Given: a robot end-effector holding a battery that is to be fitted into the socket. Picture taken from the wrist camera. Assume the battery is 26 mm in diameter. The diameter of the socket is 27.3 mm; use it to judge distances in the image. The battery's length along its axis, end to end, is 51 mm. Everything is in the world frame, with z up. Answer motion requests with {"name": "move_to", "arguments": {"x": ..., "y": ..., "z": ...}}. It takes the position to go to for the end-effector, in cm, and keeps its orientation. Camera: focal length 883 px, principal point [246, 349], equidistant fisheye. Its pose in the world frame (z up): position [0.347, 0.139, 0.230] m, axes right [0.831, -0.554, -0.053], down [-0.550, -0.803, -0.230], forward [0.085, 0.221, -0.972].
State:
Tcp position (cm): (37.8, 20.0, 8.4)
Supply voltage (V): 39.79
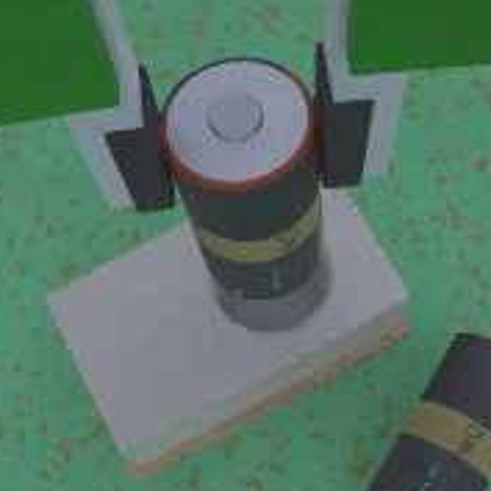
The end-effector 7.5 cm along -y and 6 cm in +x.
{"name": "move_to", "arguments": {"x": 43.8, "y": 12.5, "z": 8.4}}
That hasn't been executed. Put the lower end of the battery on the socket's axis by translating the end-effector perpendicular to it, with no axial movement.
{"name": "move_to", "arguments": {"x": 37.8, "y": 19.9, "z": 8.4}}
